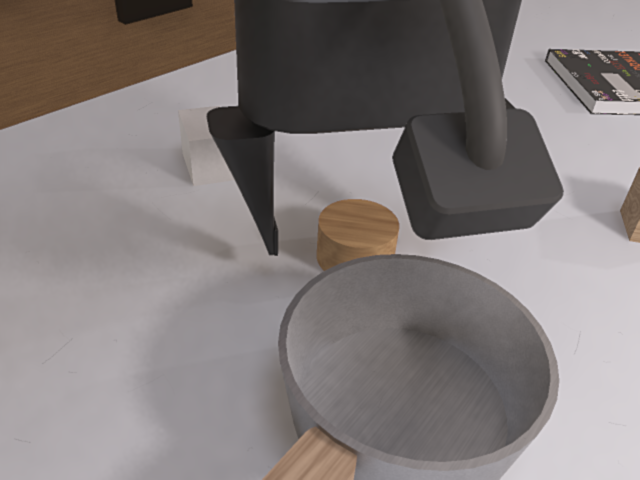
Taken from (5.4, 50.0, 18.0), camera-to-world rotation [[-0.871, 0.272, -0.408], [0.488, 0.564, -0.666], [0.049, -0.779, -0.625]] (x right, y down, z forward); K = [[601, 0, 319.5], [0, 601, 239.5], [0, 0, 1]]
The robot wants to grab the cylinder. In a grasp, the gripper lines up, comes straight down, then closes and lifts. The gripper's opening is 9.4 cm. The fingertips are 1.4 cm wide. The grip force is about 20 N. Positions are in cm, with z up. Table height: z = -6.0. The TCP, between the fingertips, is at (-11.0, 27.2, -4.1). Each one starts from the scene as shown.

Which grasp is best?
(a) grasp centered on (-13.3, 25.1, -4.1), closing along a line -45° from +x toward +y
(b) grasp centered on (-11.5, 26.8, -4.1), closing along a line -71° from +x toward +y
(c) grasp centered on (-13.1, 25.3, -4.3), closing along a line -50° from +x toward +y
(b)

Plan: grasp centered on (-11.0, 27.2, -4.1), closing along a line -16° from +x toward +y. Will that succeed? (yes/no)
yes

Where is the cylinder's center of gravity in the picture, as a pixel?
(356, 240)
